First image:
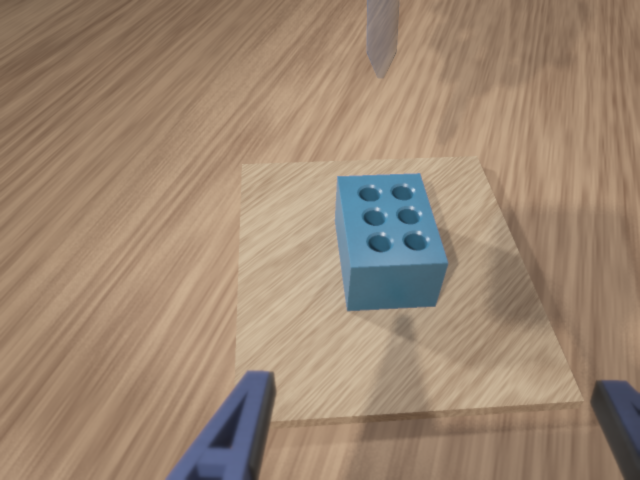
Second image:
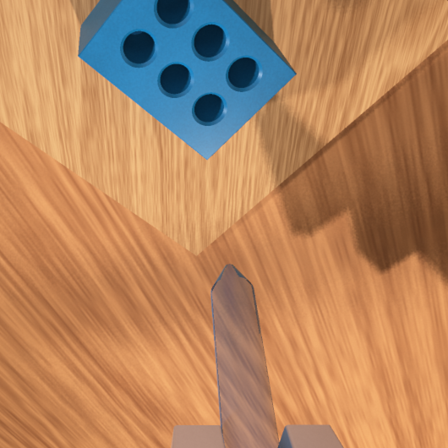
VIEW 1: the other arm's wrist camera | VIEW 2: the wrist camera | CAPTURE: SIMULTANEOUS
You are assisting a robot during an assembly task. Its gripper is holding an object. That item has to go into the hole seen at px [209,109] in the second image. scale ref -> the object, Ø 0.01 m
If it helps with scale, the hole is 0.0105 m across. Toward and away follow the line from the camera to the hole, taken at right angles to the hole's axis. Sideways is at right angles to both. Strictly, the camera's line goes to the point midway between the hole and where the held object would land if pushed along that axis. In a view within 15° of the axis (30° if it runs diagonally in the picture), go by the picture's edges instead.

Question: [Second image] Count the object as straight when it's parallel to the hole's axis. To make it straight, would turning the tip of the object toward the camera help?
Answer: Yes
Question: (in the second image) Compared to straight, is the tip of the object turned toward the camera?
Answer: No
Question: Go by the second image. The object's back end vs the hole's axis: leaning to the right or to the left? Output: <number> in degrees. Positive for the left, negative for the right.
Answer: 5
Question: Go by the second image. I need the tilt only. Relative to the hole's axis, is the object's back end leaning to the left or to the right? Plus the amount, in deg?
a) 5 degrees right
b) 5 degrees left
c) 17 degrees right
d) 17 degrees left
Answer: b
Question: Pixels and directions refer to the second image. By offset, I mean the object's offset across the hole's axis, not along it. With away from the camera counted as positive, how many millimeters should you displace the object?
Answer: -1.4 mm
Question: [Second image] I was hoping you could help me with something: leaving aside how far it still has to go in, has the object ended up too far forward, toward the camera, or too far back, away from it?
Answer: back
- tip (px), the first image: [380, 77]
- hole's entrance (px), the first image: [380, 242]
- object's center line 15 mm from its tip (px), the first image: [382, 33]
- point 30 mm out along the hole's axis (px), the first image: [387, 192]
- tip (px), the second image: [229, 267]
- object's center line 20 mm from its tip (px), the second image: [236, 326]
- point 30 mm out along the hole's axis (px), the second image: [223, 150]
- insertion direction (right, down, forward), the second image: [-0.05, -0.65, 0.76]
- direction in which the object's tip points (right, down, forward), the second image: [0.05, -0.64, 0.77]
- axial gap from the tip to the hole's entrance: 80.9 mm
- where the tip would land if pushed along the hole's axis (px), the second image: [189, 120]
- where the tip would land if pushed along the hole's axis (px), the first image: [362, 238]
